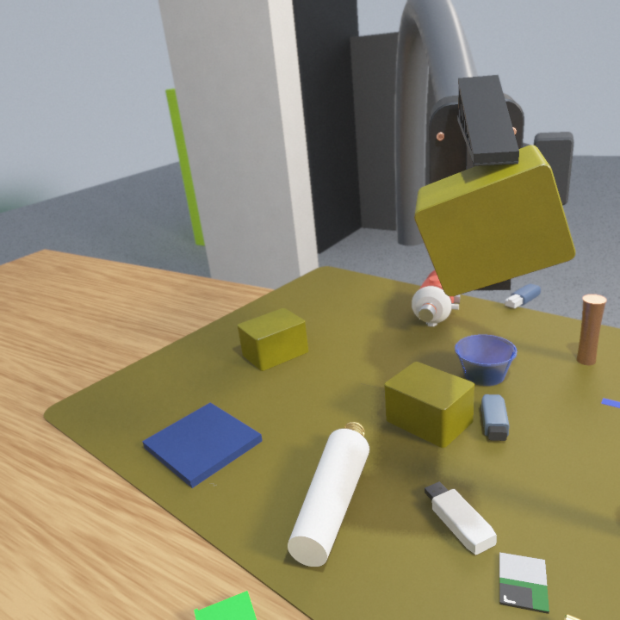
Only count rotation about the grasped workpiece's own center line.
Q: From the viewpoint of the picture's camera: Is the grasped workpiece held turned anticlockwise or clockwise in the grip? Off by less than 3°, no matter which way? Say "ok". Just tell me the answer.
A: anticlockwise
